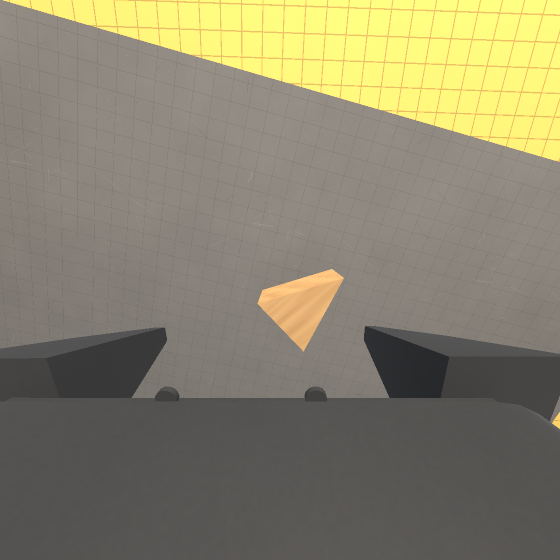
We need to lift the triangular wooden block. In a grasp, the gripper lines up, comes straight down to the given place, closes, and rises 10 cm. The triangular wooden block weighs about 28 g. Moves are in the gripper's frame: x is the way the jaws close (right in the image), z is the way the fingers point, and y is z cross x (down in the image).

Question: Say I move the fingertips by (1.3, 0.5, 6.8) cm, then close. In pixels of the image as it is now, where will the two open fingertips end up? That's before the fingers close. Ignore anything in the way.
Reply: (228, 298) and (346, 297)

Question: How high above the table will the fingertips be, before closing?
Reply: 0.4 cm

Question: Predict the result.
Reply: It's held firmly, and lifts cleanly.
